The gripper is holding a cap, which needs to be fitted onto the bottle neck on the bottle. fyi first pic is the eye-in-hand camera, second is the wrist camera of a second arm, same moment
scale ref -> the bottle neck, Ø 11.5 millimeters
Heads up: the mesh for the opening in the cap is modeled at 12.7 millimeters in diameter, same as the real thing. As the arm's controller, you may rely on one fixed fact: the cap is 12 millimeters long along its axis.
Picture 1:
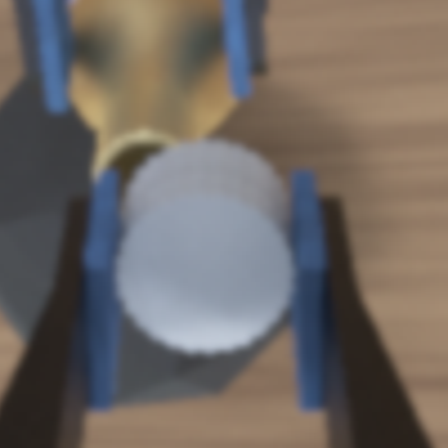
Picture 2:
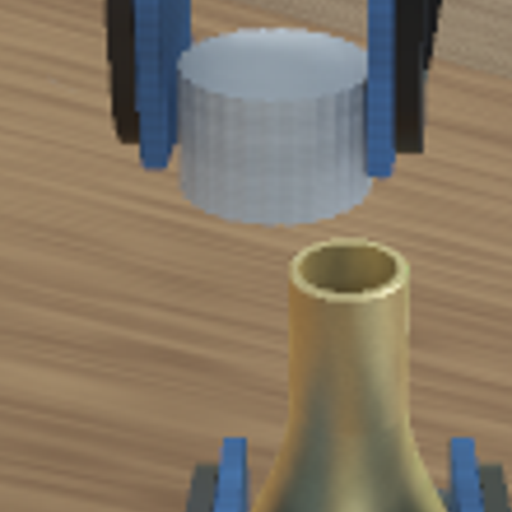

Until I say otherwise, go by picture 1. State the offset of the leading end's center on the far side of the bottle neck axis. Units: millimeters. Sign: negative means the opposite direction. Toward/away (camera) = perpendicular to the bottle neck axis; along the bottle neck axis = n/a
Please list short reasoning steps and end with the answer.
Picture 1: leading end at (207, 215), bottle neck at (145, 181)
Picture 2: leading end at (275, 182), bottle neck at (348, 267)
Let g be the gap along the axis, d the offset away from picture 1's camera, and s the offset to the right in picture 1
s ≈ 6.7 mm
In picture 1 it looks 3.1 mm out along the axis: 0.44 g + 0.9 d - 0.03 s = 3.1
In picture 2 it looks 7.8 mm out along the axis: 0.87 g + 0.49 d + 0.06 s = 7.8
Solving: g = 8.9 mm, d = -0.7 mm
Final answer: -0.7
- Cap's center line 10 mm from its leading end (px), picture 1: (205, 264)
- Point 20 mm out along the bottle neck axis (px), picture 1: (139, 270)
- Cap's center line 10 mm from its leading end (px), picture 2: (275, 82)
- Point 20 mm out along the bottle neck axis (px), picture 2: (348, 73)
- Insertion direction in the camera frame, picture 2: [0.00, 0.92, 0.39]
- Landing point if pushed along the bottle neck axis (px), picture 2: (276, 267)
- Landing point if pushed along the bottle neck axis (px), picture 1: (206, 177)
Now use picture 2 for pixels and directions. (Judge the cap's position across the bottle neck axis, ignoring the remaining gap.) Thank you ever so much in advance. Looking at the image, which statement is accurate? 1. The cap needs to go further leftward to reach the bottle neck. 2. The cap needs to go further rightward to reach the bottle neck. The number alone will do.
2
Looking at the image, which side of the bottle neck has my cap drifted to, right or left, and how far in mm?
Left, 6.8 mm
